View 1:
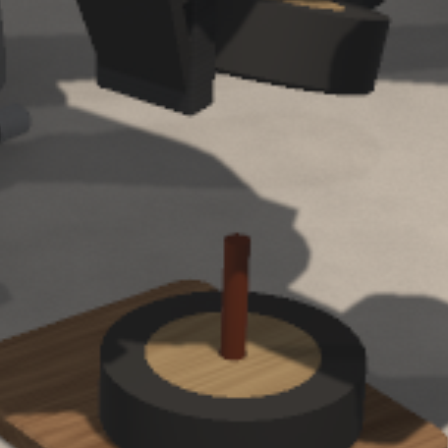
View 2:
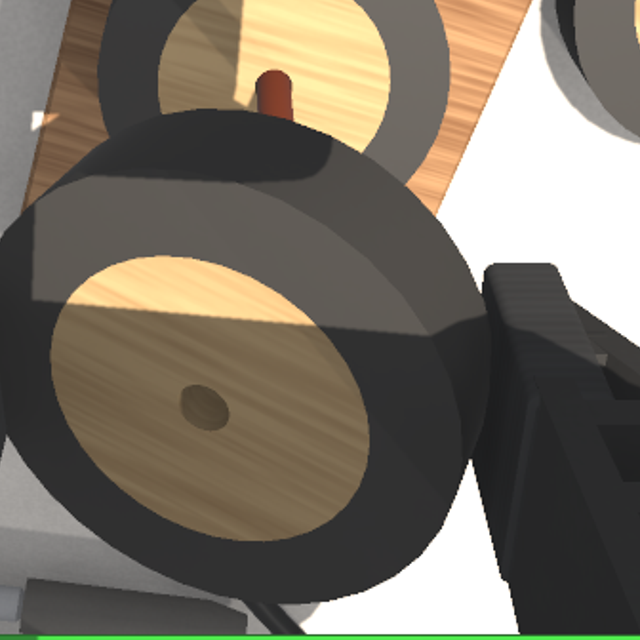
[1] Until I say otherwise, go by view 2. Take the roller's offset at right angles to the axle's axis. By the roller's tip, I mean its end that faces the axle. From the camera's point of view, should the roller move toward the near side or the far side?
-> Toward the near side.
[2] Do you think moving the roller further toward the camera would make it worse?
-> No
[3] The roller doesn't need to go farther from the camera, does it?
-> No, it doesn't.
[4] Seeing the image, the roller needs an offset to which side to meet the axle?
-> The right
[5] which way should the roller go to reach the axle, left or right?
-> right
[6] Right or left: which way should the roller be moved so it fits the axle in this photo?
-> right
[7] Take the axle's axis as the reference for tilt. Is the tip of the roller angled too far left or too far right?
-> Too far right
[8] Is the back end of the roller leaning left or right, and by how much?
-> Left, 22°
